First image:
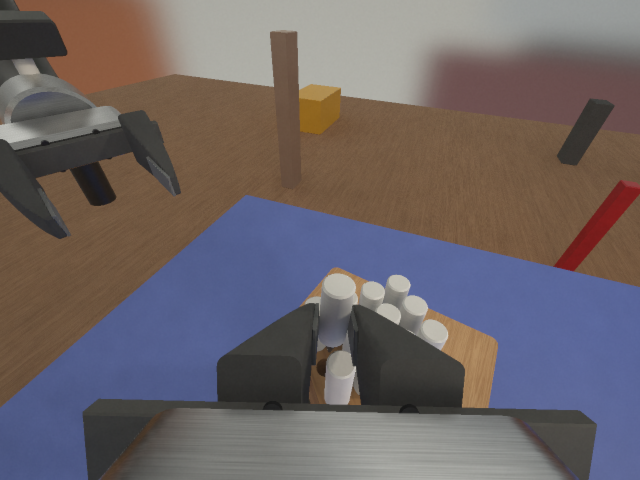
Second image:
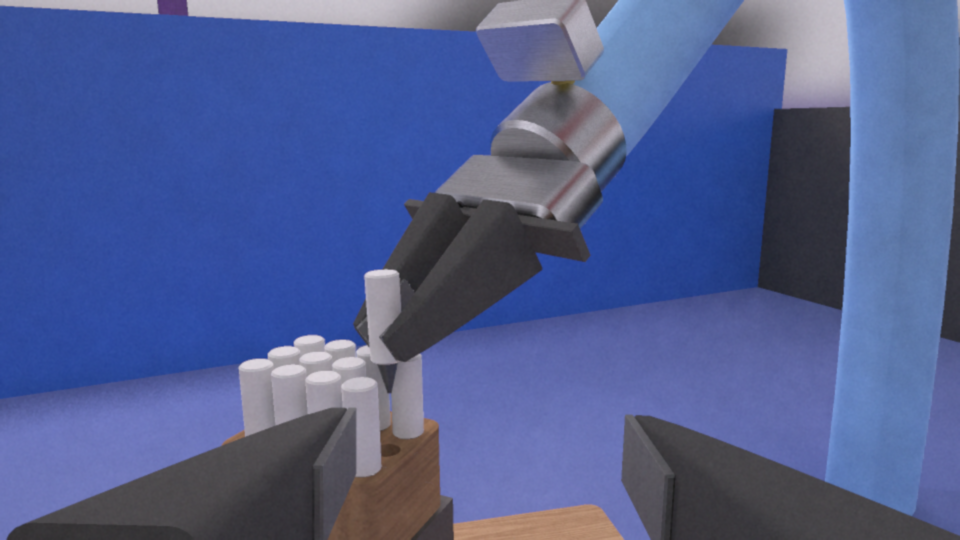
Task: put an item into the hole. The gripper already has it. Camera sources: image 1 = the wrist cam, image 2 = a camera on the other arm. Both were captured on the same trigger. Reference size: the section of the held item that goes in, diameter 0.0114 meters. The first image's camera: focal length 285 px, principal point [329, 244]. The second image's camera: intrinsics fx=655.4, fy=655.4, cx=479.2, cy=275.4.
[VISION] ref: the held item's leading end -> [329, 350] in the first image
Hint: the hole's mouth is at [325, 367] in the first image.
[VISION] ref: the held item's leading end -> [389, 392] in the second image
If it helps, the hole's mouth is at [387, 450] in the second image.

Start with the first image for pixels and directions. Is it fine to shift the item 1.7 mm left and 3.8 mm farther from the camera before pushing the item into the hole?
No. Swing the item's upper end 2.0° left, pivoting on its tip. Then make that move, and guide it straight in.
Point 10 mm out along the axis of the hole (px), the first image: [326, 360]
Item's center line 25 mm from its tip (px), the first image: [332, 327]
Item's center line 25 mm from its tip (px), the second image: [386, 344]
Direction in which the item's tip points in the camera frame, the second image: [0.03, 0.98, 0.20]
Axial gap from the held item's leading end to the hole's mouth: 29.2 mm
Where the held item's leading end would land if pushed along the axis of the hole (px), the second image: [391, 446]
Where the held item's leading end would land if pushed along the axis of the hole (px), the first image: [327, 372]

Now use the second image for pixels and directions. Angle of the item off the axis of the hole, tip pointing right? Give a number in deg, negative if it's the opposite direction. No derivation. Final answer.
1.3

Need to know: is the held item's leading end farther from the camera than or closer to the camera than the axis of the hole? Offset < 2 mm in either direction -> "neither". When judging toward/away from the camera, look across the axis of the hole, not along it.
Farther

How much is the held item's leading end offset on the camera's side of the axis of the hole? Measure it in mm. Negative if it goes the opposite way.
-3.5
